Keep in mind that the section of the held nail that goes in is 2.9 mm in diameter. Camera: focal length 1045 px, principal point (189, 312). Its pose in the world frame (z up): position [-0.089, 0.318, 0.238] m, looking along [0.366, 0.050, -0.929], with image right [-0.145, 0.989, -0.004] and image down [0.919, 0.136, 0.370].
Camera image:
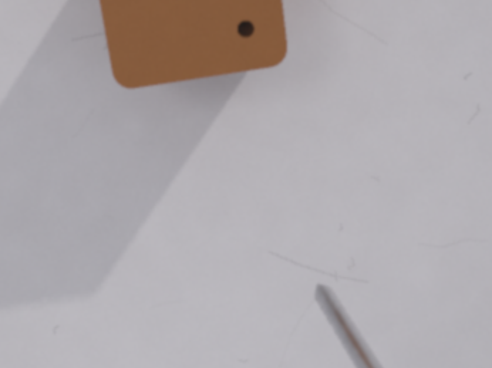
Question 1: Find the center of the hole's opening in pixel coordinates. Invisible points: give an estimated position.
(245, 29)
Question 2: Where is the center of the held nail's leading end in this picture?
(317, 284)
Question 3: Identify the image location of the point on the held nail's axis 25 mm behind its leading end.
(360, 352)
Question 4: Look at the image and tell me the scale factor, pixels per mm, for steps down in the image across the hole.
5.4
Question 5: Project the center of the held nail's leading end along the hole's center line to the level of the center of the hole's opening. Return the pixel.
(284, 180)
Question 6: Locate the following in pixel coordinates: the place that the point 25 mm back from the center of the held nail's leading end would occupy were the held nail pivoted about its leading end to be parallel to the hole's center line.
(340, 353)
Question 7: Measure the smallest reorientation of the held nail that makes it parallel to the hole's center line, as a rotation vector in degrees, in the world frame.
[6, 1, 0]
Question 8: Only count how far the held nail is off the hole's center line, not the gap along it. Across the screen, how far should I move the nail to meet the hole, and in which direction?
8.3 mm to the left
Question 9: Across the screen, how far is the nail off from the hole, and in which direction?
8.3 mm to the right
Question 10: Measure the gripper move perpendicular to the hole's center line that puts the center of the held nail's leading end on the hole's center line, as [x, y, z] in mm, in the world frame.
[-27.9, -12.5, 0.0]
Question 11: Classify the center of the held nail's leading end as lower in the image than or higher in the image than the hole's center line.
Lower
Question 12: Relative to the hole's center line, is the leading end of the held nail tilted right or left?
Left
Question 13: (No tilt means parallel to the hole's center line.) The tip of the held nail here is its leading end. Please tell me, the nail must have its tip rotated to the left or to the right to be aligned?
To the right.
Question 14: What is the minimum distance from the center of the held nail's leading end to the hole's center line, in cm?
3.06 cm
